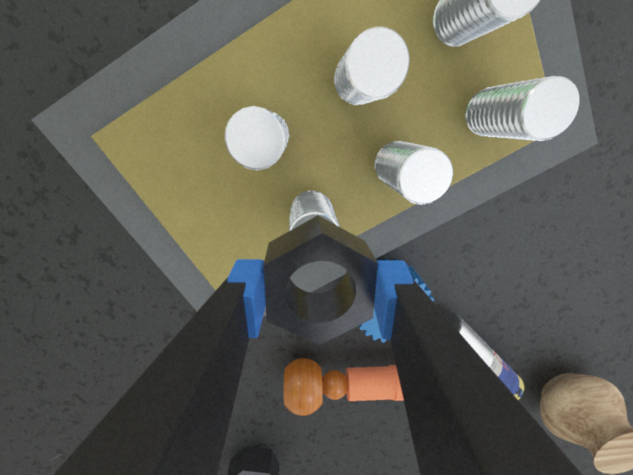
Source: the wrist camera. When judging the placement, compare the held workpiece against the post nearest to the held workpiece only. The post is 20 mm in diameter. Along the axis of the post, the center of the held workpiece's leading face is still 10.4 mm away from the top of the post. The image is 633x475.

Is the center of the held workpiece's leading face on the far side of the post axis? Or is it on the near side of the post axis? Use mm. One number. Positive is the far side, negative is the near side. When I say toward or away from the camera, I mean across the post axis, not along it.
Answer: 6.5
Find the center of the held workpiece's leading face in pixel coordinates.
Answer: (317, 266)
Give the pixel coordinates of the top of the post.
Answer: (314, 237)
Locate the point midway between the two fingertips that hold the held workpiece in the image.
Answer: (320, 279)
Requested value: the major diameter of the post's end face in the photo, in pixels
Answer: 49
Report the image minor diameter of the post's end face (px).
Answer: 46
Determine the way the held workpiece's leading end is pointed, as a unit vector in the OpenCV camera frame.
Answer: [-0.06, -0.36, 0.93]
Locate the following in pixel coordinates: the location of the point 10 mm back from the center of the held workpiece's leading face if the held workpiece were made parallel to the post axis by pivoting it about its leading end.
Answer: (319, 281)
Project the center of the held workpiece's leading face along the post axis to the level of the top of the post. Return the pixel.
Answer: (315, 254)
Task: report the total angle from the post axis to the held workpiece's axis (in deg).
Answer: 0
